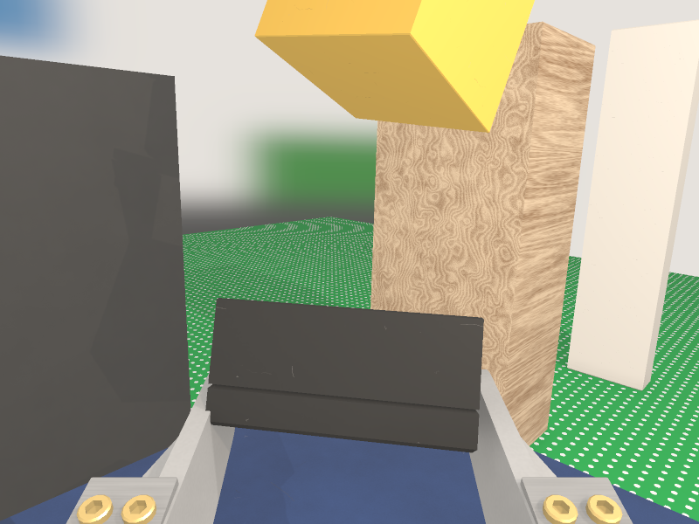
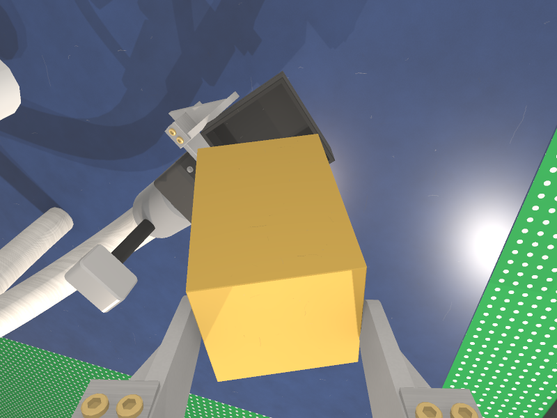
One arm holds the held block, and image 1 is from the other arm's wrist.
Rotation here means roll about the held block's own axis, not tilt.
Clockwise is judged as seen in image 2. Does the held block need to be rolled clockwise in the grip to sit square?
yes
